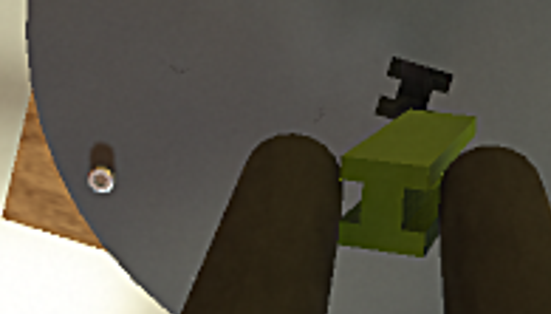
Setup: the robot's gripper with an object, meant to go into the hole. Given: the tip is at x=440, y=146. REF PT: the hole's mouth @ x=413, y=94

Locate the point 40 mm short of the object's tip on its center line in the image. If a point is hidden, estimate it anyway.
x=382, y=206

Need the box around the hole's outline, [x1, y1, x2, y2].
[376, 57, 451, 131]

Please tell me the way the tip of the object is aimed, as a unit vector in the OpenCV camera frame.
[0.30, 0.01, 0.95]

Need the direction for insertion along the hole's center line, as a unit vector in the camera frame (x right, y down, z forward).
[0.10, -0.17, 0.98]

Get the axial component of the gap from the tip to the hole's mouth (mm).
28.1 mm

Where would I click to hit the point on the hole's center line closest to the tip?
x=414, y=149

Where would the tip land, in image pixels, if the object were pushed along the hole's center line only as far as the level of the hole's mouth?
x=435, y=91

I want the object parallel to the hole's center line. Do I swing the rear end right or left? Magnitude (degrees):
right, 11.0°

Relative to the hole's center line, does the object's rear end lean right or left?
left

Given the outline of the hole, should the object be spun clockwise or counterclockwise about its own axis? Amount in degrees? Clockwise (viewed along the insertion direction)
clockwise, 14.4°

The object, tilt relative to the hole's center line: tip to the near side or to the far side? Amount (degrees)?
far side, 10.8°

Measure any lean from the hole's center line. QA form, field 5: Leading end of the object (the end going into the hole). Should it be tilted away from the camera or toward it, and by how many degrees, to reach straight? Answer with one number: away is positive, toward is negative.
-10.8°

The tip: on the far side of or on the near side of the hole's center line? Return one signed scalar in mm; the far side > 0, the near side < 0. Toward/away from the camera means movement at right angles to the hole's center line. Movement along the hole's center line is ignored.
-0.4
